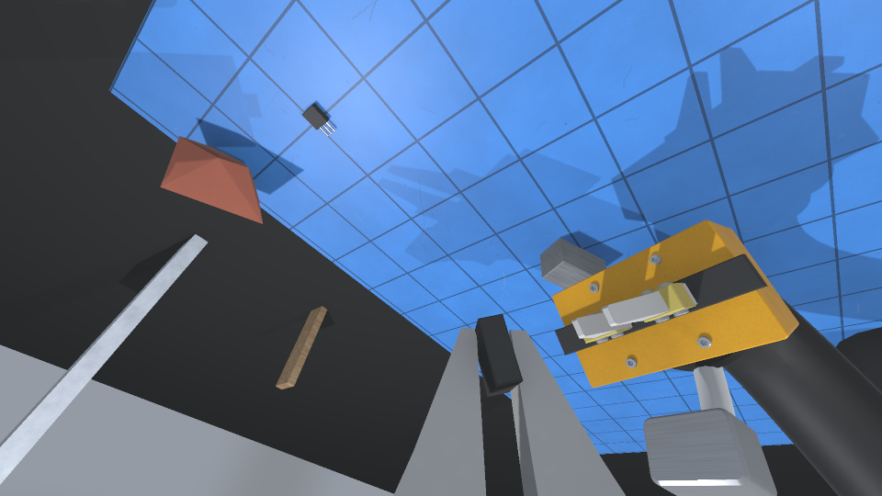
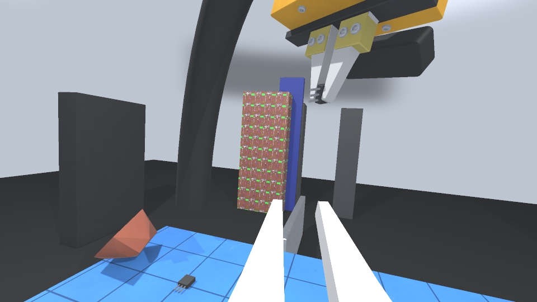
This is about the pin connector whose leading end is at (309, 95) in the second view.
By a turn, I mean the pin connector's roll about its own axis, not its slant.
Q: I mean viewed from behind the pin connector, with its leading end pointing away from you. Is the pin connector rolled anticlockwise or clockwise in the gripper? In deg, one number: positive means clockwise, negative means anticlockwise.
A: -14

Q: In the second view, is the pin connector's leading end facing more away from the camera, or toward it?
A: toward

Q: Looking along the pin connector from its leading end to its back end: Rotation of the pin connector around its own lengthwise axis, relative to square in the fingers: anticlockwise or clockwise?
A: clockwise

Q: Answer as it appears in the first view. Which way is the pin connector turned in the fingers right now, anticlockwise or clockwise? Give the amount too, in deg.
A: anticlockwise, 14°

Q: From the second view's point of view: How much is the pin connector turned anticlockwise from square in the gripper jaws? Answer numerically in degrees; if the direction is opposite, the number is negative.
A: -14
